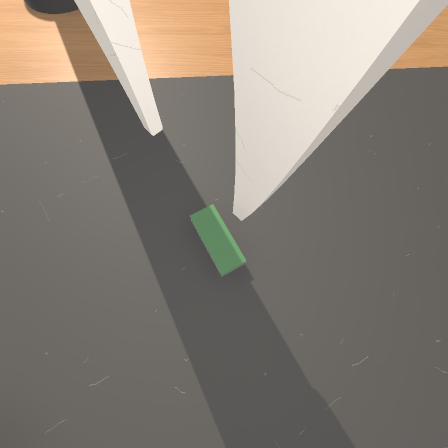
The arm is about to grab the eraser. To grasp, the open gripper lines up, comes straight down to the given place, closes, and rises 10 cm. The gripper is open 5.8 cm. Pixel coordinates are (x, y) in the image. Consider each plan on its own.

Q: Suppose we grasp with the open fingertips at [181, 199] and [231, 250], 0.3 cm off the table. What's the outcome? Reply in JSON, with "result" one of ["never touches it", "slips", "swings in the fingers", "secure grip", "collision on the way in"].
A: {"result": "collision on the way in"}

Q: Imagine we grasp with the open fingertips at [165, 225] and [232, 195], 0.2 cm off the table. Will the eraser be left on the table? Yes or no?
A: Yes

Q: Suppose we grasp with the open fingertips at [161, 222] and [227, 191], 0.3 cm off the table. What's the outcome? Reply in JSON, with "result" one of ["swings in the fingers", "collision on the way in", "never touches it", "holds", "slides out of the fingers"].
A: {"result": "never touches it"}

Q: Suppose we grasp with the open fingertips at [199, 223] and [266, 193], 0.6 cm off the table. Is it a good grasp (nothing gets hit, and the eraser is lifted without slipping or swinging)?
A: No

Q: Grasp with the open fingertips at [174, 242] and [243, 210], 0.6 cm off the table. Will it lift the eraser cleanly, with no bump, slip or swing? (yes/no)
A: yes

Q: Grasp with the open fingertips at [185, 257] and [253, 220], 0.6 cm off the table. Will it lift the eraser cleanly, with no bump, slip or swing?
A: Yes.
